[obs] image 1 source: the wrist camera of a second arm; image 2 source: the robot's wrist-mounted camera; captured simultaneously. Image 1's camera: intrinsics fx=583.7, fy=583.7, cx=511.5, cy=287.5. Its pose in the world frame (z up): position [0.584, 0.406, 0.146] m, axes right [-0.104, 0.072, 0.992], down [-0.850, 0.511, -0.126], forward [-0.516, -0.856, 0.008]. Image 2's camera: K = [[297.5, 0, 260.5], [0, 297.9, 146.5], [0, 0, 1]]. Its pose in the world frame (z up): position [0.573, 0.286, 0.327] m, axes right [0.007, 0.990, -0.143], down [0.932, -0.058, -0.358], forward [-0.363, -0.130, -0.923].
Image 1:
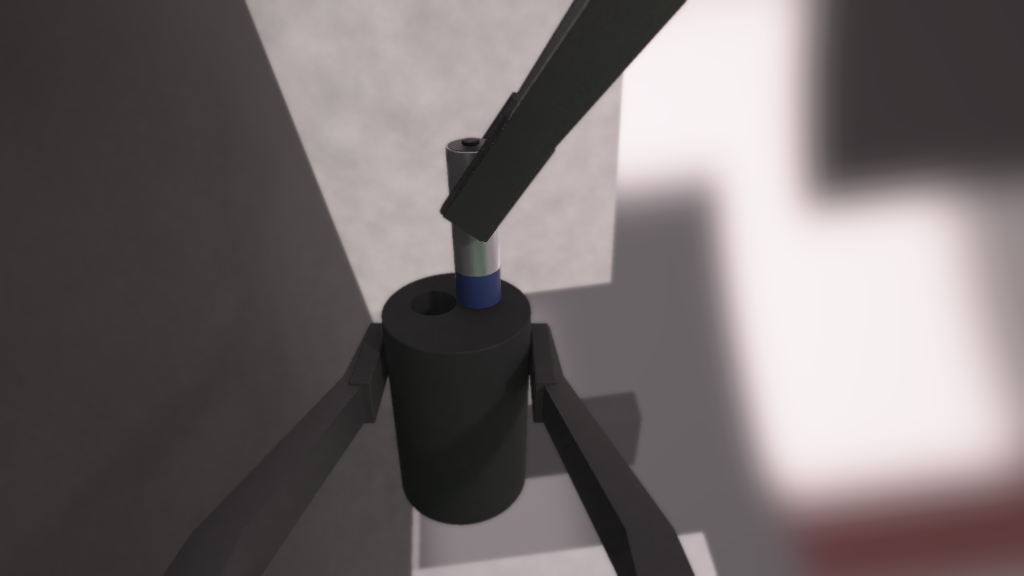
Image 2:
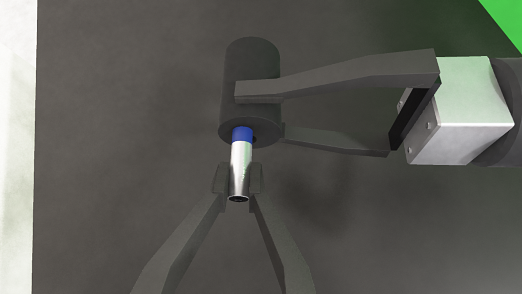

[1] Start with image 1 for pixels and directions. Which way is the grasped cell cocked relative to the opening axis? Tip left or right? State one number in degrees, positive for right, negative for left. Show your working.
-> Tip at (479, 297)
50 mm back along its center line: (470, 144)
If it were straight, that would be at (475, 145)
The difference has a component of 5.2 px left
At about 3.59 px/mm, that's 5.2 / 3.59 = 1.4 mm
Its rear end leans asin(1.4 / 50) = 2° that way, so its tip points right
=> +2
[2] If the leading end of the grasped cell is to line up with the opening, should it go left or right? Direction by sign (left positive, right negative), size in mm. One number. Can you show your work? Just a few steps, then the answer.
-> Tip at (479, 297), opening at (433, 302)
Gap along the axis ≈ 1.1 mm
Pushed straight in, it lands at (479, 300)
Its miss has a component of 45.8 px right
Scale that way ≈ 3.12 px/mm
Offset = 45.8 / 3.12 = 14.7 mm
=> +14.7
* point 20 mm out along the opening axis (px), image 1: (429, 247)
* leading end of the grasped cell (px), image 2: (242, 130)
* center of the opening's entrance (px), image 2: (247, 139)
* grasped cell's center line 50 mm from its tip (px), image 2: (238, 199)
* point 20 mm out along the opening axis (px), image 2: (246, 163)
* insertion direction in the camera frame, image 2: [0.01, -0.88, 0.47]
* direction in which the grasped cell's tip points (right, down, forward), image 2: [0.03, -0.90, 0.44]
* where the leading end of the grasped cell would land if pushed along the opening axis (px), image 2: (242, 129)
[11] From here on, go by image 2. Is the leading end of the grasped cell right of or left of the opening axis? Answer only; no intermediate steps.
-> left
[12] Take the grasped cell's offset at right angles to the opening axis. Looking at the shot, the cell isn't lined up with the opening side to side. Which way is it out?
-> Left
